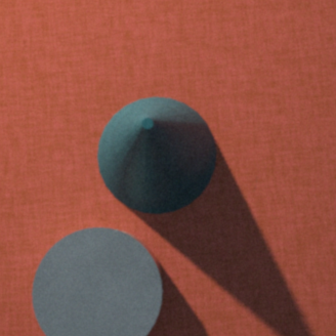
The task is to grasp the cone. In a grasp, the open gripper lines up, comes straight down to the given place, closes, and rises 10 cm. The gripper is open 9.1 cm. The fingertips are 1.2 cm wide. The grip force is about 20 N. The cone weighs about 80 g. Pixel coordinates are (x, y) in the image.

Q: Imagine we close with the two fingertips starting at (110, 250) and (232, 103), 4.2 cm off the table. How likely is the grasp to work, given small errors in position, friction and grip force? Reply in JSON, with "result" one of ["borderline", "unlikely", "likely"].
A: {"result": "unlikely"}
